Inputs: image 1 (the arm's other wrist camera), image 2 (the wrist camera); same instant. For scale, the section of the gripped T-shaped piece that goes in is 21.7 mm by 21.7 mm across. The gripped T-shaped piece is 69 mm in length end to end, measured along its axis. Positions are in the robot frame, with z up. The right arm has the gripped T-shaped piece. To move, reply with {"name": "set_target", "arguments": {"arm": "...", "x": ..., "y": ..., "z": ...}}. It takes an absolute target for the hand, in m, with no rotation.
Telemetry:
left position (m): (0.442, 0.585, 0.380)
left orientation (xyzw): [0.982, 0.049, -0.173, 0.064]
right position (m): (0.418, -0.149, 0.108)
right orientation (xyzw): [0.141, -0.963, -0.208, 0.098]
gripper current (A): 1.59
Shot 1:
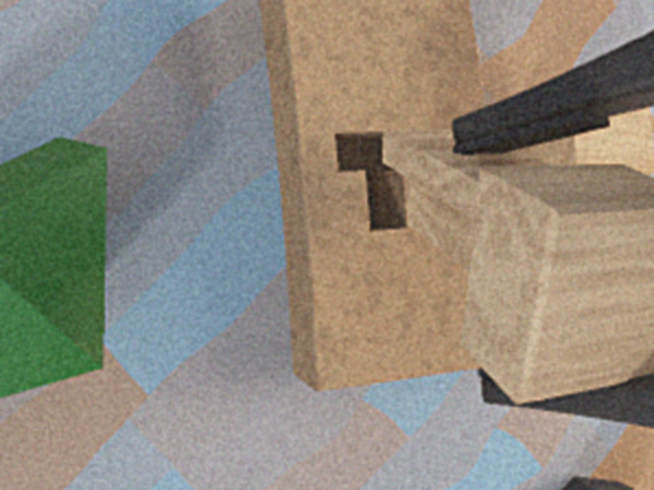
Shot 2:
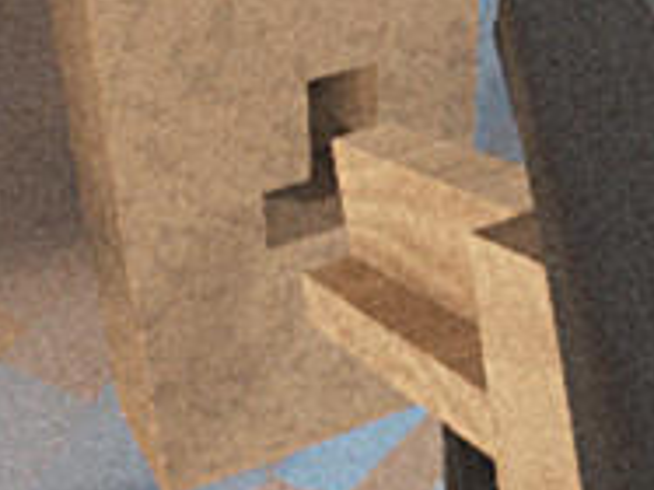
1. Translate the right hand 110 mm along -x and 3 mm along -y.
{"name": "set_target", "arguments": {"arm": "right", "x": 0.308, "y": -0.152, "z": 0.108}}
